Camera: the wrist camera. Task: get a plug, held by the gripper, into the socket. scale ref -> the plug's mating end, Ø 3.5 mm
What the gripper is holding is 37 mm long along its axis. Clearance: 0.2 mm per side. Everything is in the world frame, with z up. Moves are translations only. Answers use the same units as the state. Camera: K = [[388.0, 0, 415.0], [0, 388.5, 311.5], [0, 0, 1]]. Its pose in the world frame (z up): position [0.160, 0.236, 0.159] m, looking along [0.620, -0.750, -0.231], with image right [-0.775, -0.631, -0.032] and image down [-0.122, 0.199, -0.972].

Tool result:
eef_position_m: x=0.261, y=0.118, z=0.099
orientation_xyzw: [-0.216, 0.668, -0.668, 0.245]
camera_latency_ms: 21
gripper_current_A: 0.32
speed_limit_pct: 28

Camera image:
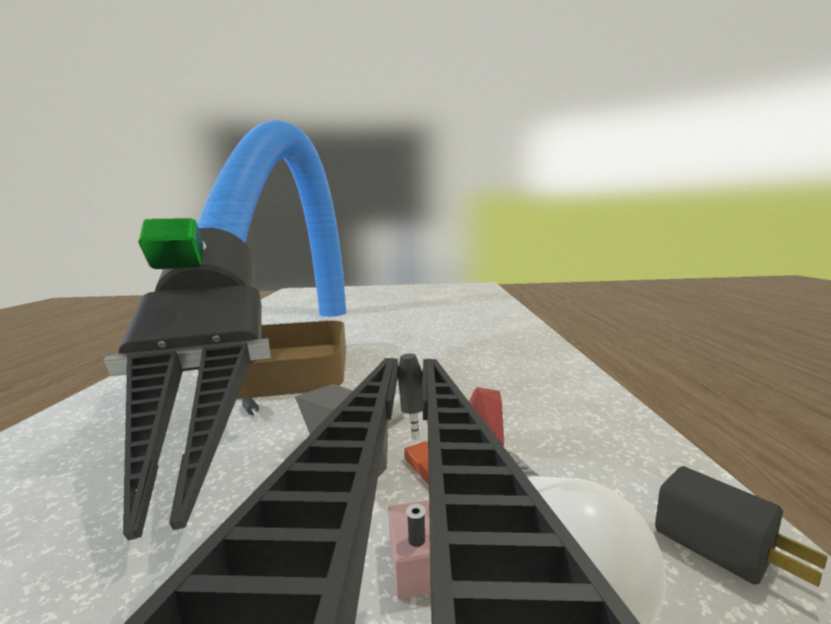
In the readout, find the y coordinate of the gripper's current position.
0.118
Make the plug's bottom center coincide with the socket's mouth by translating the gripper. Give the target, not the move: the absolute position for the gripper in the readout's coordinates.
x=0.259, y=0.122, z=0.067
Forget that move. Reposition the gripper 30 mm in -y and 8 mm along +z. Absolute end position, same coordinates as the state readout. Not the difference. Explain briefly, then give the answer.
Now at x=0.261, y=0.118, z=0.099
Move by x=0.000, y=-0.030, z=0.008
x: 0.261 + 0.000 = 0.261
y: 0.118 - 0.030 = 0.088
z: 0.099 + 0.008 = 0.107
Final answer: x=0.261, y=0.088, z=0.107
